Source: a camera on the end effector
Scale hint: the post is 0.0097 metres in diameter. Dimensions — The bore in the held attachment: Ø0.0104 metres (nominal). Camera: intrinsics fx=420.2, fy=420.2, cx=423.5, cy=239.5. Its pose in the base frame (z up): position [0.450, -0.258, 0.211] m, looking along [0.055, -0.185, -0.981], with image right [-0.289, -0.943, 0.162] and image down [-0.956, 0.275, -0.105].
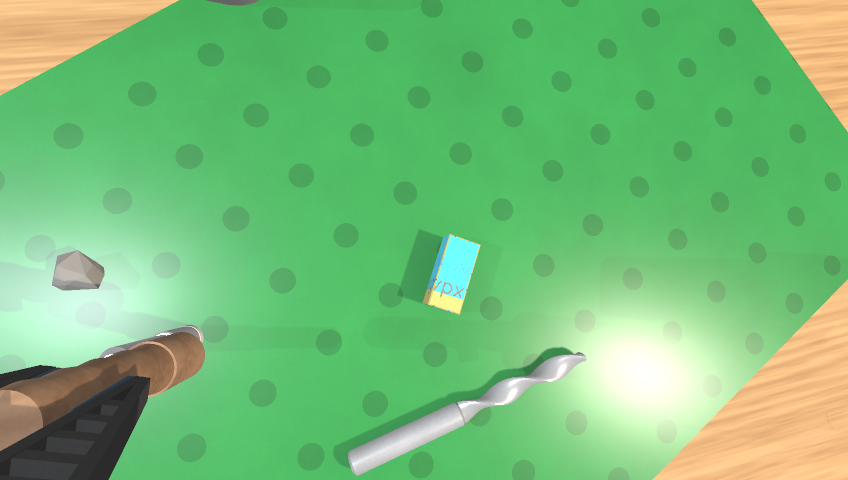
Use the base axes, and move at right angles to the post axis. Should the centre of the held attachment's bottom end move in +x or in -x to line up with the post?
+x
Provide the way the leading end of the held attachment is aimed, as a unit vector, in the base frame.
[0.01, -0.06, -1.00]
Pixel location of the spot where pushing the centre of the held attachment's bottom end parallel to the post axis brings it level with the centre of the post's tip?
[181, 355]
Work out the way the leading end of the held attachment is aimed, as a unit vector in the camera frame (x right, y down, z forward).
[-0.10, 0.08, 0.99]
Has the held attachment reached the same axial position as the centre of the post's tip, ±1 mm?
yes
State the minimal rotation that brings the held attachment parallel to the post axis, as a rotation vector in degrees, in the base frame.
[4, 0, 0]
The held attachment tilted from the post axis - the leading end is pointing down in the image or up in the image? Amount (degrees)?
0°
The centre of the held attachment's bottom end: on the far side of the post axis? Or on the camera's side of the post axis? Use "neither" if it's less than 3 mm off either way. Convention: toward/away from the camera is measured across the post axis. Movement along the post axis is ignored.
camera's side
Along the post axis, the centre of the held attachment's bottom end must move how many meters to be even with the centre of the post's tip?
0.0005 m
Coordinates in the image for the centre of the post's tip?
[111, 363]
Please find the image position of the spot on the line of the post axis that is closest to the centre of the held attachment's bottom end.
[110, 363]
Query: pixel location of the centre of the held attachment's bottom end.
[180, 355]
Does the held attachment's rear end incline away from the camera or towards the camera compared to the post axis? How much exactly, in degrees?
away, 4°
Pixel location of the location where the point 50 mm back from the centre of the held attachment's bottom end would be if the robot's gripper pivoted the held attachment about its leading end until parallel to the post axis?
[79, 396]
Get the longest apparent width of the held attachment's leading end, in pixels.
51 px
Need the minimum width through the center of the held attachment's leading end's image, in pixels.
47 px
